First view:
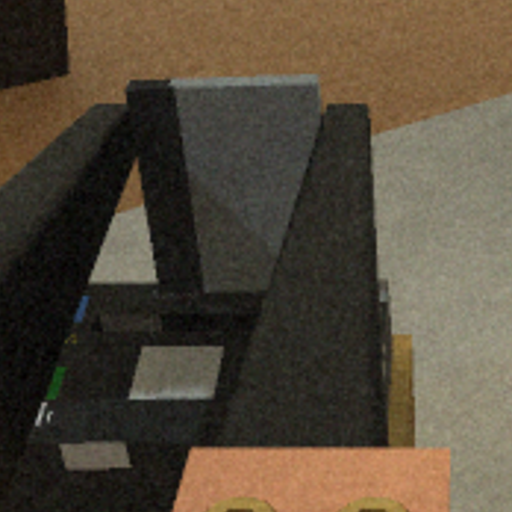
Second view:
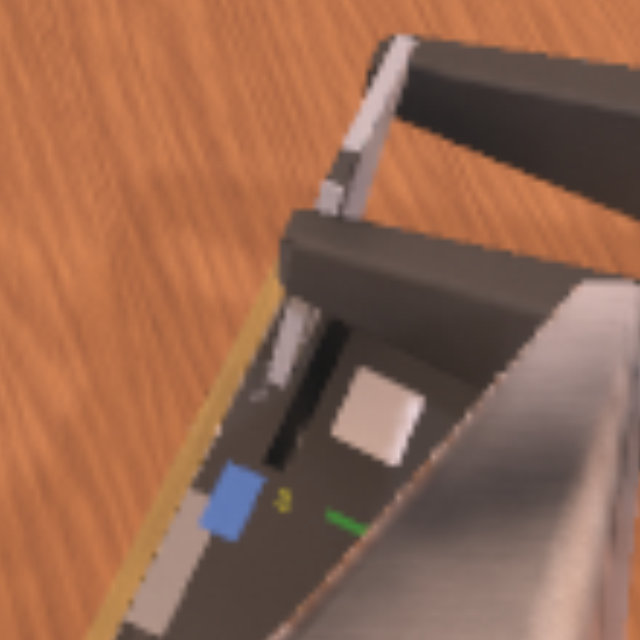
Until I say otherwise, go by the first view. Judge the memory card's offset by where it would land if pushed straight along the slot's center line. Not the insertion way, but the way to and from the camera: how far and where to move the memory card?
1 mm closer to the camera
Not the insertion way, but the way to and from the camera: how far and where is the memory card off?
1 mm too far from the camera
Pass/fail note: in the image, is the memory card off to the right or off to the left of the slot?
Off to the right
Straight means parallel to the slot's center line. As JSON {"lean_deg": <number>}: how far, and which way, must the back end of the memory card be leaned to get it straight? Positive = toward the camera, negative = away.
{"lean_deg": 8}
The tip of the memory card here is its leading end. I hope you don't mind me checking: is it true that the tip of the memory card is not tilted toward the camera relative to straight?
No
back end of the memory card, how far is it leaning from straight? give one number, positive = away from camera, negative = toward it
+8°
